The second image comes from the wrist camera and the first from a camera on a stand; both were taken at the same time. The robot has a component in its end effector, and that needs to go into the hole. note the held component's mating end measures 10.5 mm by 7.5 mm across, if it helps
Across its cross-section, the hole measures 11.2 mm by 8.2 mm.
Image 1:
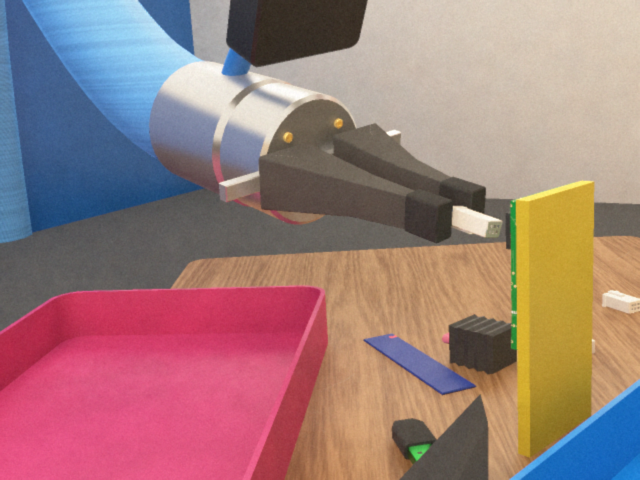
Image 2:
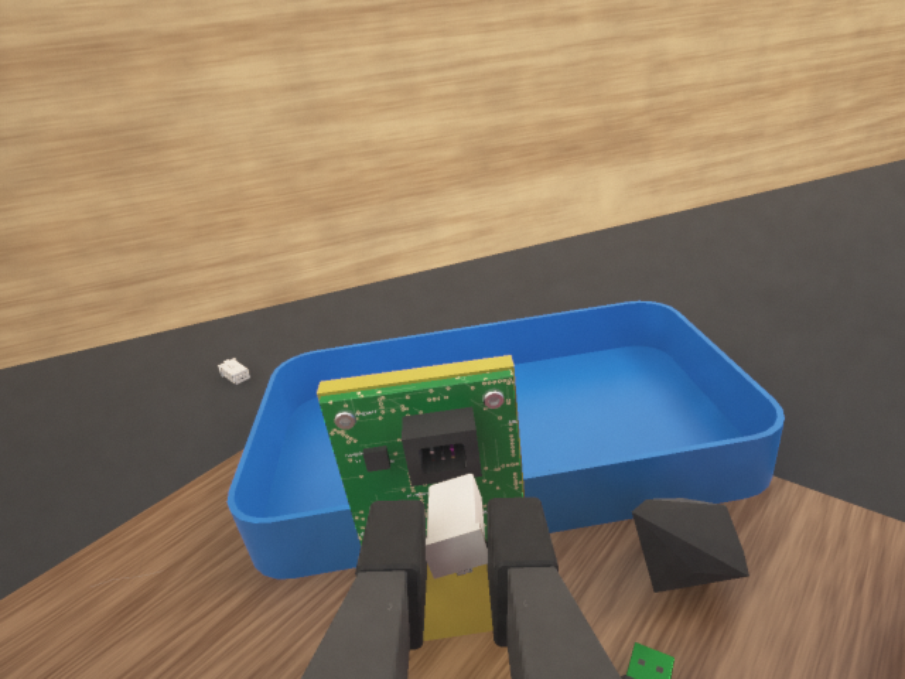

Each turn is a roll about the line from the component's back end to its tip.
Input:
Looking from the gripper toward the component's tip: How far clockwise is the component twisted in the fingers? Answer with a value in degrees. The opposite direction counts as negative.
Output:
-18
